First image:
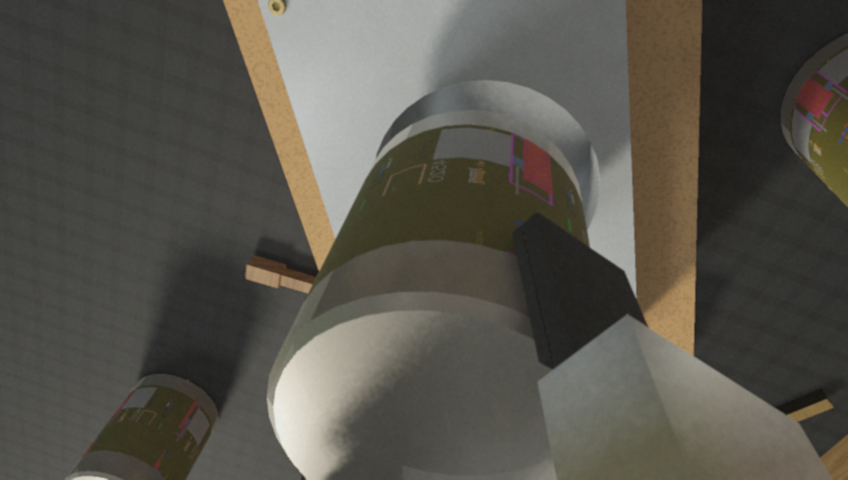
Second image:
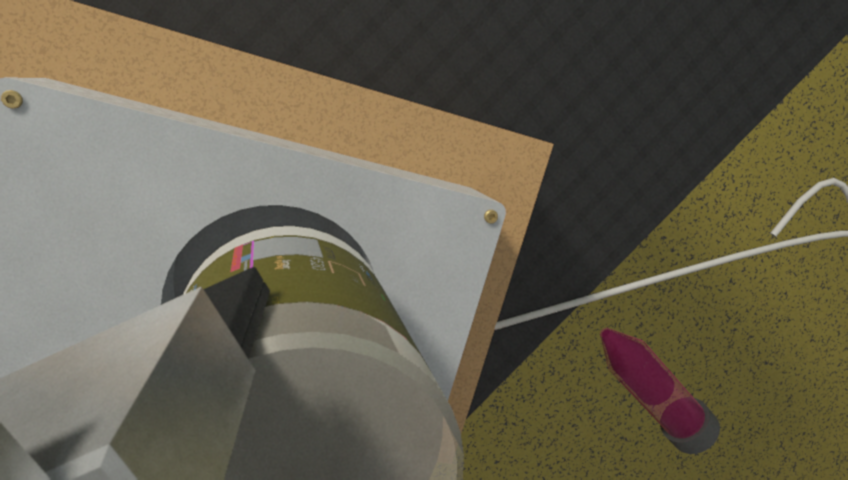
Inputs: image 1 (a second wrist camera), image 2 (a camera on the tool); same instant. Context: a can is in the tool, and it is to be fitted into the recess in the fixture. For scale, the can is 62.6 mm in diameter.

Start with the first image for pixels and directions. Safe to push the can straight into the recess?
Yes. It's lined up and straight, so push it straight in.
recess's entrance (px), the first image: (483, 191)
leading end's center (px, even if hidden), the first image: (470, 210)
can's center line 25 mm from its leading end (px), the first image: (463, 258)
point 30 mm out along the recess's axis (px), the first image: (477, 242)
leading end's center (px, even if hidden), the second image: (286, 322)
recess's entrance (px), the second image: (274, 308)
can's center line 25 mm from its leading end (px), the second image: (289, 358)
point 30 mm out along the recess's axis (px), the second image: (277, 346)
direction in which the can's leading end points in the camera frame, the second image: [-0.25, -0.24, 0.94]
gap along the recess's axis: 16.7 mm
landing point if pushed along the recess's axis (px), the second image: (284, 303)
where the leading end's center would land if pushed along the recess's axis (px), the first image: (474, 185)

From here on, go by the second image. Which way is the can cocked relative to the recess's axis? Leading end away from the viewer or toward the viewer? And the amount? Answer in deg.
0°

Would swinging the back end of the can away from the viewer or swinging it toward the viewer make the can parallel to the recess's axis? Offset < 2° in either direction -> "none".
none
